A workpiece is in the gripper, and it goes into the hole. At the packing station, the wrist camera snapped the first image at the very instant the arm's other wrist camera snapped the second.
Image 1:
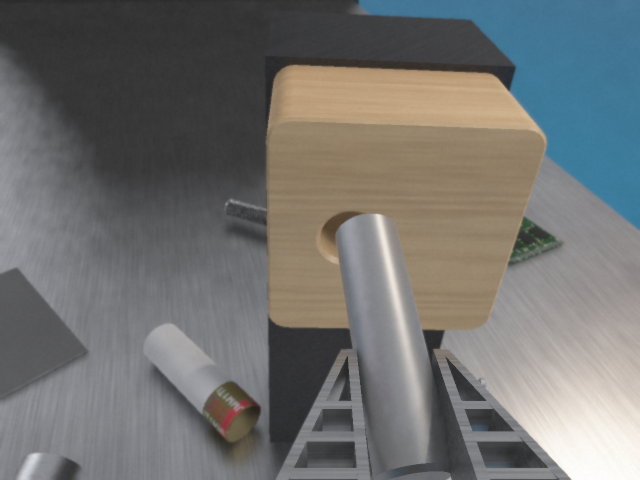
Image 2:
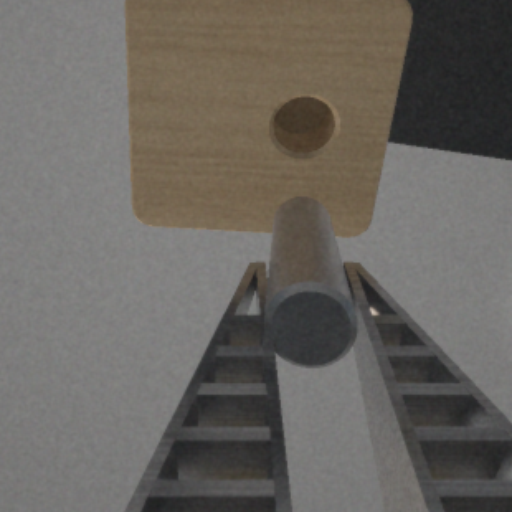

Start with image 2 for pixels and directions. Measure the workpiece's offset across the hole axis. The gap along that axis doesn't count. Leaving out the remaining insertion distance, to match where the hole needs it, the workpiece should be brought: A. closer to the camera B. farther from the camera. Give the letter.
A

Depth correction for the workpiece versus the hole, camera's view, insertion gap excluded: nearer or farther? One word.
nearer

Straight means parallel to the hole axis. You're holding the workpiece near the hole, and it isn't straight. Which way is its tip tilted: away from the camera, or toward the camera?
away

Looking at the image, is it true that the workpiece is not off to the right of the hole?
Yes

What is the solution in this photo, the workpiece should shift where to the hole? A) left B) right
B

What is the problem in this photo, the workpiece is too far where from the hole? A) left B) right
A
